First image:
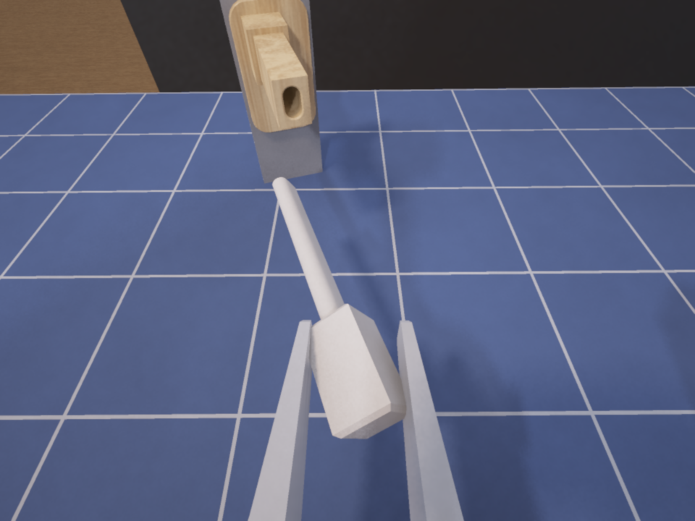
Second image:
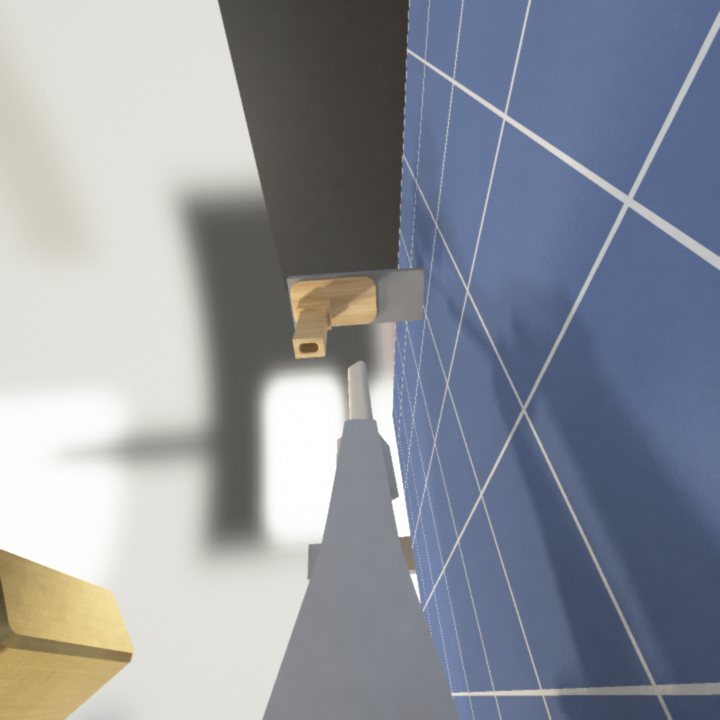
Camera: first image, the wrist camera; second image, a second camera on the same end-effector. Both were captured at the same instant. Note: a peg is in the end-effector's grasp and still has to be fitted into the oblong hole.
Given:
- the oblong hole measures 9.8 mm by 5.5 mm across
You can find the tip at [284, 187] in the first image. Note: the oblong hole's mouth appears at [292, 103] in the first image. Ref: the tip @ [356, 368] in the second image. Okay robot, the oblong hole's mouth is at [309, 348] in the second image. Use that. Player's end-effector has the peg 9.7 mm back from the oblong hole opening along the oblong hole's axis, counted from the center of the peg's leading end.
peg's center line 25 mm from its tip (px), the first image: [304, 238]
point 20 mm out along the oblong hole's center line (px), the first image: [308, 136]
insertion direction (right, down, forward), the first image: [-0.30, -0.74, 0.61]
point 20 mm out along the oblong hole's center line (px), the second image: [305, 367]
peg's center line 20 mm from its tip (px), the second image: [358, 389]
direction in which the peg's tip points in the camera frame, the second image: [-0.05, -0.44, 0.90]
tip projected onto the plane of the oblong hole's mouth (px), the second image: [356, 358]
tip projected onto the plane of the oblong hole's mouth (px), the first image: [279, 171]
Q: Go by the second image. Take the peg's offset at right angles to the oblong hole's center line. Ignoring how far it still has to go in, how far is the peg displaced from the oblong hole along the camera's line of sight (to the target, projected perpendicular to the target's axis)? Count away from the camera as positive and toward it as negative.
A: +4.9 mm
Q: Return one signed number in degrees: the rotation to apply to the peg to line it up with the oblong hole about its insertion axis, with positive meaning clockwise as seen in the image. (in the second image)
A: 30
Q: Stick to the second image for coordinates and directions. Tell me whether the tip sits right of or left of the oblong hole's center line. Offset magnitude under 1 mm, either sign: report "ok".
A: right
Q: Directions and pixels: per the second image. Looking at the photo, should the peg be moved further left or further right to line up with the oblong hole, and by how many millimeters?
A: Further left, 24.1 mm
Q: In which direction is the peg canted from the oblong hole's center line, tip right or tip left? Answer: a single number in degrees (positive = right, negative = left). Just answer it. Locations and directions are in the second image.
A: 0
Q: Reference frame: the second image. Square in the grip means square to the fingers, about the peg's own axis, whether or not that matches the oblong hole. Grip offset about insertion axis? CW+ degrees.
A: -30°
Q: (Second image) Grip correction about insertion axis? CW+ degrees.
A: +30°
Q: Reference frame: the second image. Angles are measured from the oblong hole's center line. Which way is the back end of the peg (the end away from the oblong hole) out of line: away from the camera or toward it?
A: Toward it
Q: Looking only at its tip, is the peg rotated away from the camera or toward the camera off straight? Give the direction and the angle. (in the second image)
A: Away from the camera, 2°
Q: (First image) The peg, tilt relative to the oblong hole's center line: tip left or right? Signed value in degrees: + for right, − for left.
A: -2
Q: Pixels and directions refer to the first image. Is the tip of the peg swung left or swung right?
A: It's swung left.
